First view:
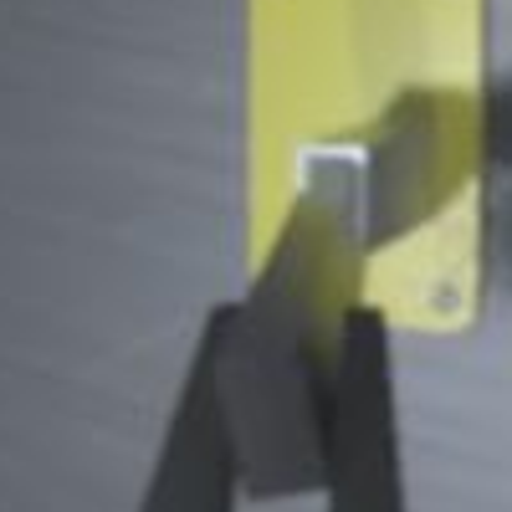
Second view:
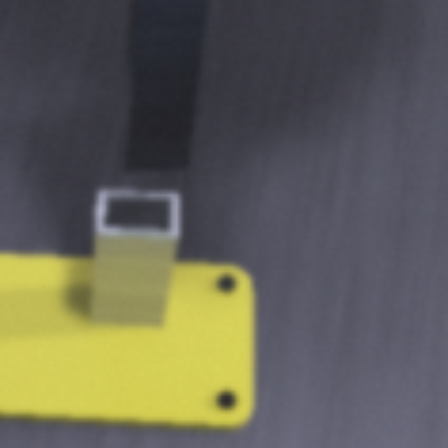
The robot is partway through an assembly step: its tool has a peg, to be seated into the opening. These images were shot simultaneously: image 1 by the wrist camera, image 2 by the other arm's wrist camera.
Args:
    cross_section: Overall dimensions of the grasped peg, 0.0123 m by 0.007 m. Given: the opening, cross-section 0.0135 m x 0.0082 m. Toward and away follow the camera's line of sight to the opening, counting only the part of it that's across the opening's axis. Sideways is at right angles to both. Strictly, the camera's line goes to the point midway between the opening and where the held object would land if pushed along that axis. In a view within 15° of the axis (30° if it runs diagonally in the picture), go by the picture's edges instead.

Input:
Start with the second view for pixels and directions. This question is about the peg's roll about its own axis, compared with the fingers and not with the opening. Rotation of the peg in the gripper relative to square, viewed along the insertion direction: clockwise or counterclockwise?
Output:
Counterclockwise
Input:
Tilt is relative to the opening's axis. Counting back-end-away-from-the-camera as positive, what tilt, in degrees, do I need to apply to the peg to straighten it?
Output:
-19 degrees
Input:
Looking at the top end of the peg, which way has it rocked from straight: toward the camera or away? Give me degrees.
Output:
Away from the camera, 19°
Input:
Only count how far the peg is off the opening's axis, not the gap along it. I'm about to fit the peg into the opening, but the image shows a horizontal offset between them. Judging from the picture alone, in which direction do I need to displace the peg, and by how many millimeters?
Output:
Left, 2 mm.
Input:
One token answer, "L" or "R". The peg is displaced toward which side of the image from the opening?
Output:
R
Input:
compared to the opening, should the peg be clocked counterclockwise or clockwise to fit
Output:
clockwise
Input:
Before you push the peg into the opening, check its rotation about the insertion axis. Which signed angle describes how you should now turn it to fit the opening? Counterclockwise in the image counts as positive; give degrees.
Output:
-11°
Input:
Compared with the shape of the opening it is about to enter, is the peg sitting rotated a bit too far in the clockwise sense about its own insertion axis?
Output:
No
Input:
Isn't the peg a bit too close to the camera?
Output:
No
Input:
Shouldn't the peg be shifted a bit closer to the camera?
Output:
Yes
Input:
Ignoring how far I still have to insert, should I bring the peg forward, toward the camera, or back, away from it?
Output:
I should bring it forward.
